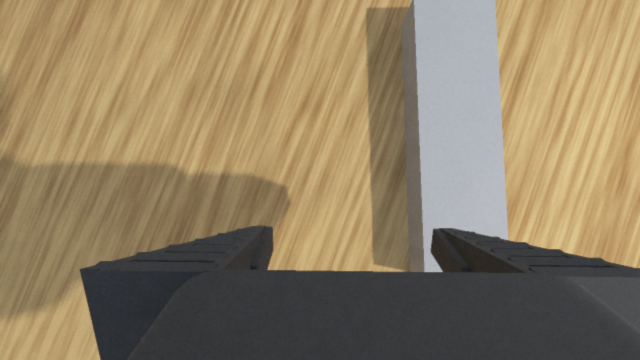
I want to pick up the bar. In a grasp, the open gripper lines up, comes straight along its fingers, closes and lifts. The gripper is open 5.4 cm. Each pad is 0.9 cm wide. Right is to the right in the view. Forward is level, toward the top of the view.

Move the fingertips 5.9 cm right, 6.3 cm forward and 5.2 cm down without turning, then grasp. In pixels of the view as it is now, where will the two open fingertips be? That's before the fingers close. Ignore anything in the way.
(405, 103) and (511, 103)

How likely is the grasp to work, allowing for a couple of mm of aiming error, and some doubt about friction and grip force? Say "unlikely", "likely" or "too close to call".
likely
